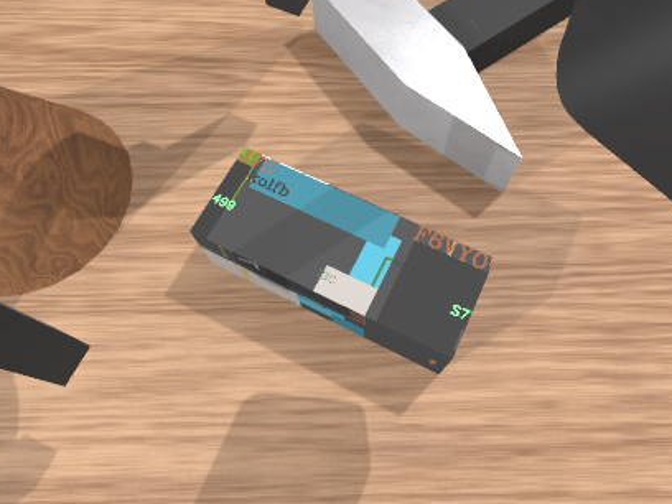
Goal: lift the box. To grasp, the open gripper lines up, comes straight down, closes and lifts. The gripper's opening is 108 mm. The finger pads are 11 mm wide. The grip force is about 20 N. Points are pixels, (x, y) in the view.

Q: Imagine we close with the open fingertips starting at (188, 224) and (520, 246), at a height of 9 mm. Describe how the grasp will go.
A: It slips out as the fingers close.
